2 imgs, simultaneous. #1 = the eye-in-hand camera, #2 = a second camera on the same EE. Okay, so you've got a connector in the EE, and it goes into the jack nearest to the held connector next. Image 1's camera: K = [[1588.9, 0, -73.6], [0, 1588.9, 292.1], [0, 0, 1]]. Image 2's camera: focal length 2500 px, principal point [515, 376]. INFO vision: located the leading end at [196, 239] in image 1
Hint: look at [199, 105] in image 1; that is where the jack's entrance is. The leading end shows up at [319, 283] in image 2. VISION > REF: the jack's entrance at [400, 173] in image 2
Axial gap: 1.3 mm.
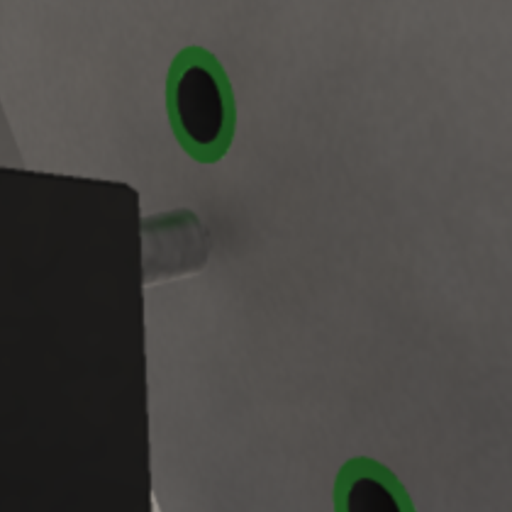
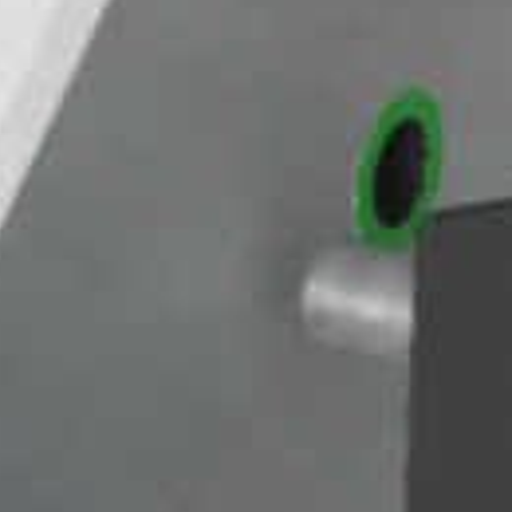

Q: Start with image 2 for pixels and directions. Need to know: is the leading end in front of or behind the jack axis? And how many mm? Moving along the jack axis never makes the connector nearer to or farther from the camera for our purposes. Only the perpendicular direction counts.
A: in front, 8 mm
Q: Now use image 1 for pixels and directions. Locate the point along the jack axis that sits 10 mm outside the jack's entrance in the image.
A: [91, 127]
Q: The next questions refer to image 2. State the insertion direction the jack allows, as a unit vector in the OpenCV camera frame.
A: [-0.88, -0.24, 0.41]
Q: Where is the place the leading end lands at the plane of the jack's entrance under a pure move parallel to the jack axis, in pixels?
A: [296, 277]
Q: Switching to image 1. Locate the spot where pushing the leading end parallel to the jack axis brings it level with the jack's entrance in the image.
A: [210, 236]
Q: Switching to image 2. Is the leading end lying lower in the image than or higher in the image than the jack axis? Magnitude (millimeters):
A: lower, 7 mm
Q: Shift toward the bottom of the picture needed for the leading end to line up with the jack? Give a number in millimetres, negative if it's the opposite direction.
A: -7
